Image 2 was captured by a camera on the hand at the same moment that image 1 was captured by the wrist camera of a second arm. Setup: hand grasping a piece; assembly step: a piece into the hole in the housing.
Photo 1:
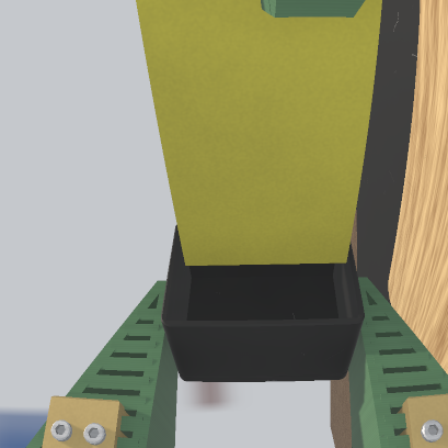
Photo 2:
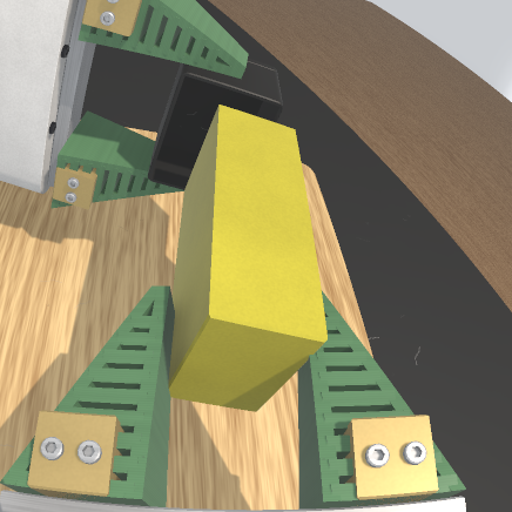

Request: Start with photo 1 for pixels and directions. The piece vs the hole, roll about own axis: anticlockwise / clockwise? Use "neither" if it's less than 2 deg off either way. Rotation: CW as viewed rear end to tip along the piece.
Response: neither

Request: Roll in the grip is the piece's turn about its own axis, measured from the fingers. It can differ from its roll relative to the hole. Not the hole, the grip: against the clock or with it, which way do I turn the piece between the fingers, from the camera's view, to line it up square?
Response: against

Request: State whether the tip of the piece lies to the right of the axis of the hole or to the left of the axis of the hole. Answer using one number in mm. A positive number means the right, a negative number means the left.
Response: 1.0

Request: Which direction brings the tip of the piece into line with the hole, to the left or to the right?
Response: Left

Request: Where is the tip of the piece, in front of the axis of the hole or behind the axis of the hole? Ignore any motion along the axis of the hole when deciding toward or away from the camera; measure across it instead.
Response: Behind
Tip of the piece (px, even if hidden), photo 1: [265, 227]
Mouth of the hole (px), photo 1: [261, 265]
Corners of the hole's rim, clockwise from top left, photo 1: [180, 222], [341, 219], [359, 317], [165, 320]
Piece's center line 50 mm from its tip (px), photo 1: [260, 50]
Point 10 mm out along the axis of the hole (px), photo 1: [261, 238]
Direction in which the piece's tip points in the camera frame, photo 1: [0.07, 0.67, 0.74]
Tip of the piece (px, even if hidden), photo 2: [236, 160]
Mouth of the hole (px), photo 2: [211, 143]
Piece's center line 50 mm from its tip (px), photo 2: [237, 261]
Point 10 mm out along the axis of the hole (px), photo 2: [210, 159]
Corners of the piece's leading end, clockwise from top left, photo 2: [220, 105], [292, 129], [251, 207], [186, 189]
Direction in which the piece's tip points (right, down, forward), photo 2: [0.02, -0.76, 0.65]
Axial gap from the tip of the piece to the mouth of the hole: 4.0 mm
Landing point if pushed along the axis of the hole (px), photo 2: [236, 154]
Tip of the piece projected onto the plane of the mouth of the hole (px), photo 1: [265, 237]

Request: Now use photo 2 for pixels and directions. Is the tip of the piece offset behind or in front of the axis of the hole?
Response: Behind
